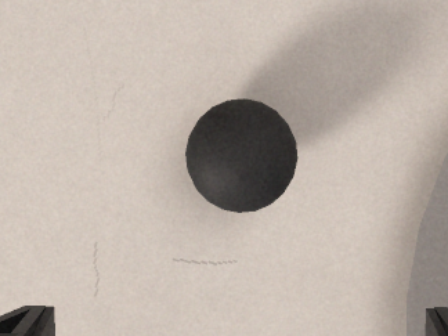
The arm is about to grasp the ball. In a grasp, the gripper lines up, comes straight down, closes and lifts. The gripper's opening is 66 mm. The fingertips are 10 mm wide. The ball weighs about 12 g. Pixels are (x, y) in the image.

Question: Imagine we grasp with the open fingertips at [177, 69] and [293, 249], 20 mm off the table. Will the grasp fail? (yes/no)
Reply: no
